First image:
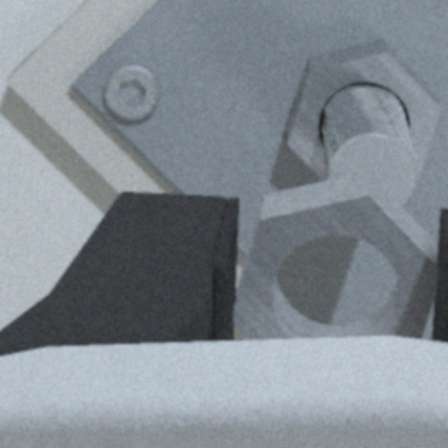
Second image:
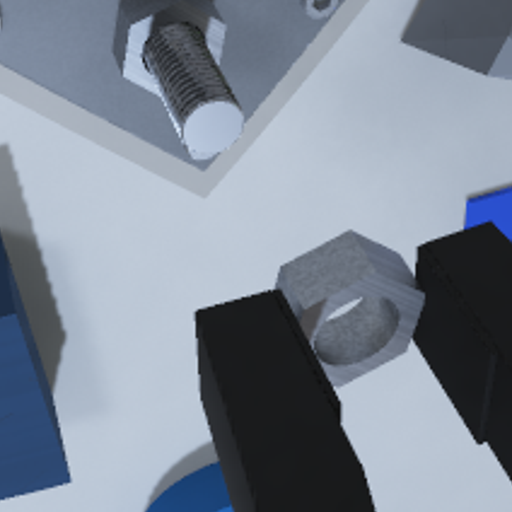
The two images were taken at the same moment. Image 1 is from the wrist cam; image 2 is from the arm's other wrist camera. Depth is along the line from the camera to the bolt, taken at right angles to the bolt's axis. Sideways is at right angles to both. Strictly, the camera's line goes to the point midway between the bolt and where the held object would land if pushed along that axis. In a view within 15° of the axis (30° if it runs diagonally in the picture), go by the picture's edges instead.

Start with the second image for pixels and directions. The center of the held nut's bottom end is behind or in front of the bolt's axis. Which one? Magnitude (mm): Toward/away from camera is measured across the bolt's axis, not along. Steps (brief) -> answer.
The second image: leading end at (331, 287), bolt at (213, 128)
The first image: leading end at (337, 267), bolt at (373, 177)
Let g be the gap along the axis, d the offset away from the second image's camera, and s the offset to the right in the second image
s ≈ 4.2 mm
In the second image it looks 24.7 mm out along the axis: 0.6 g + 0.8 d - 0.01 s = 24.7
In the first image it looks 7.3 mm out along the axis: 0.26 g - 0.96 d + 0.1 s = 7.3
Solving: g = 37.3 mm, d = 2.9 mm
So: behind, 2.9 mm
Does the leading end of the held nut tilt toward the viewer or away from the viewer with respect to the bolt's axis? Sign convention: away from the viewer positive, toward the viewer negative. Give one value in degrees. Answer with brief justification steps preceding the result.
If it were straight, the held nut would be seen about 46° from end-on
It's seen about 47° from end-on
Its back end leans 47 - 46 = 1° away from the viewer, so its leading end points toward the viewer
So: -1
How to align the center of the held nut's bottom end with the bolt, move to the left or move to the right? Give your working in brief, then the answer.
Leading end at (331, 287), bolt at (213, 128)
Gap along the axis ≈ 37.2 mm
Pushed straight on, it lands at (246, 128)
Its miss has a component of 29.1 px to the right
Scale that way ≈ 6.92 px/mm
Offset = 29.1 / 6.92 = 4.2 mm
So: left
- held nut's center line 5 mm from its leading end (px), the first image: (336, 284)
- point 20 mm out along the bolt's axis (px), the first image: (382, 230)
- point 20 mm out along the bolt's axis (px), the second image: (253, 208)
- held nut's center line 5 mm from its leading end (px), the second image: (346, 313)
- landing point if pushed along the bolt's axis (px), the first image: (327, 162)
